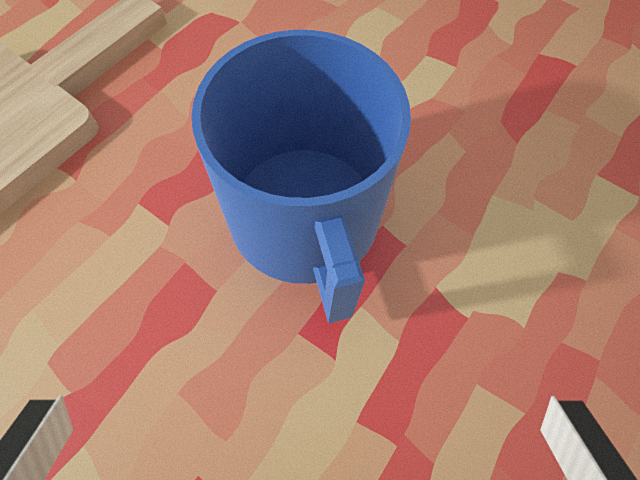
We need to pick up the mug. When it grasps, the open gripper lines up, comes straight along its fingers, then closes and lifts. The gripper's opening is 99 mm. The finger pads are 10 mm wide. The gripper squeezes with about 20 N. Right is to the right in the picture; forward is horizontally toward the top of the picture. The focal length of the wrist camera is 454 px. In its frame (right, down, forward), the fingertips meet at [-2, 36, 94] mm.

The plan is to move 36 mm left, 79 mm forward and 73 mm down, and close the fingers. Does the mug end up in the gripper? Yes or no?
No

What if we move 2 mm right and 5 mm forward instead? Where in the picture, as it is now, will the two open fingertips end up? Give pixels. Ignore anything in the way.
[83, 386] and [550, 387]

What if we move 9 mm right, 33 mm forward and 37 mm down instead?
[178, 305] and [495, 307]

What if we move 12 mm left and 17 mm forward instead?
[30, 331] and [479, 334]

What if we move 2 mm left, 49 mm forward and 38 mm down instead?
[153, 257] and [455, 260]

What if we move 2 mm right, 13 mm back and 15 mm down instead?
[94, 479] and [534, 479]

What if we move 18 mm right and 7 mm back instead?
[149, 449] and [637, 449]
